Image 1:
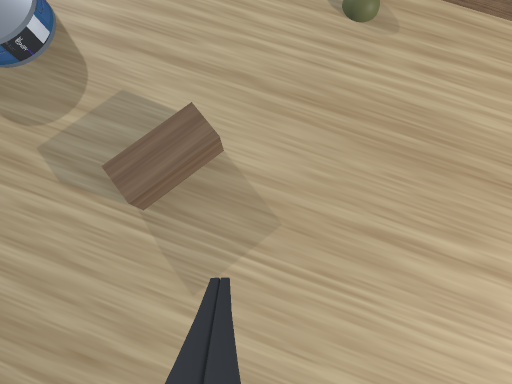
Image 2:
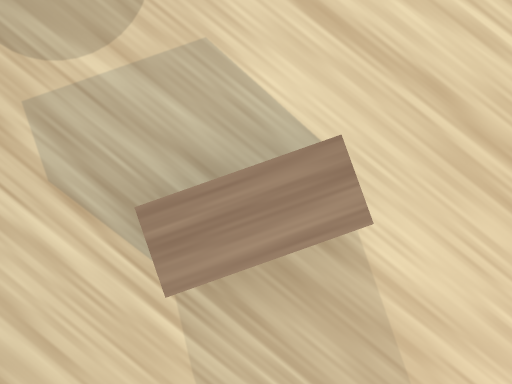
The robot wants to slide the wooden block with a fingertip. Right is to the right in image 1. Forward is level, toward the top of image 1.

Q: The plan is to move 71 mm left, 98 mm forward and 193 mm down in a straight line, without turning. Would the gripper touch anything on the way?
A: Yes.
